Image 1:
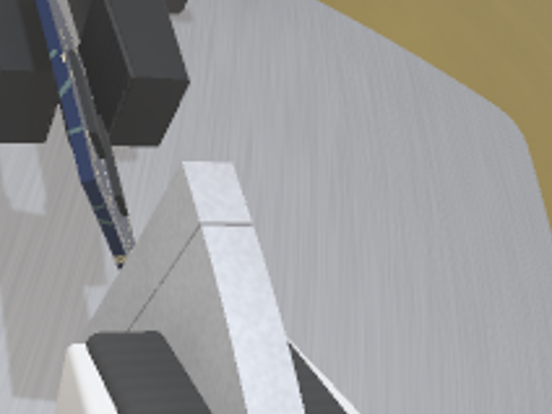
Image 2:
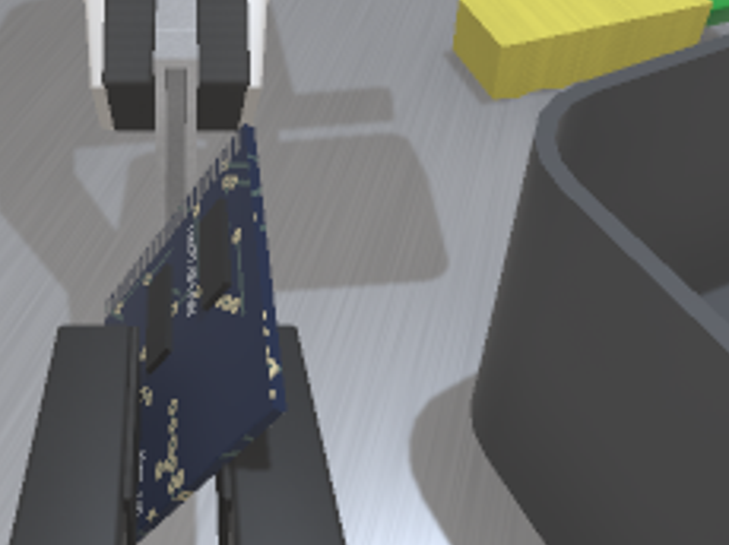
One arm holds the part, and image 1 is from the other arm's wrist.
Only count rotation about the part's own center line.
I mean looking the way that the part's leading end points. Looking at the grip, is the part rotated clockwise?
yes
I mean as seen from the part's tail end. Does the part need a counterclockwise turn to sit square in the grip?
yes
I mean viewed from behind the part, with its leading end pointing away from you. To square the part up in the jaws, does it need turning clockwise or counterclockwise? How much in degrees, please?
29° counterclockwise
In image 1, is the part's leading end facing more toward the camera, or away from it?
toward
